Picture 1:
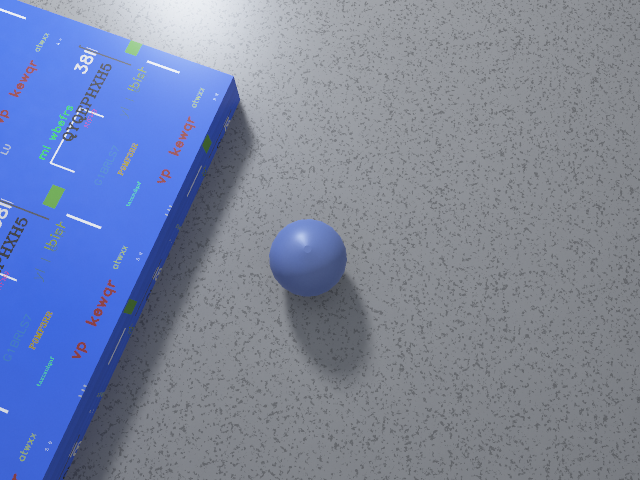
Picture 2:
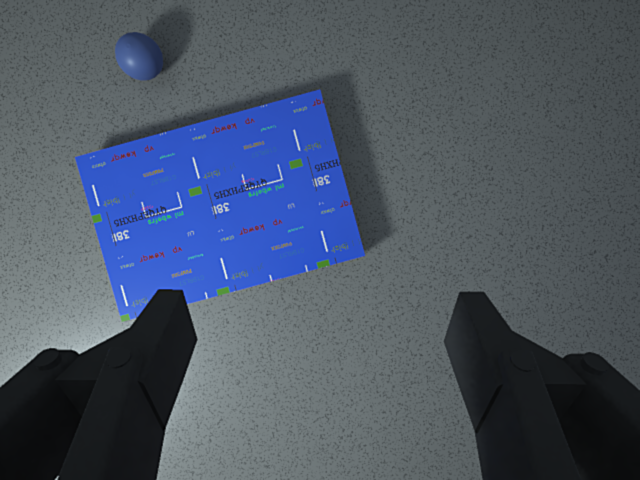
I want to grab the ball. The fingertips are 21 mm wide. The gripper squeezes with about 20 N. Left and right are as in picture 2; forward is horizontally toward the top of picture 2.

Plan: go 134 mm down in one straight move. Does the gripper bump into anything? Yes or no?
No
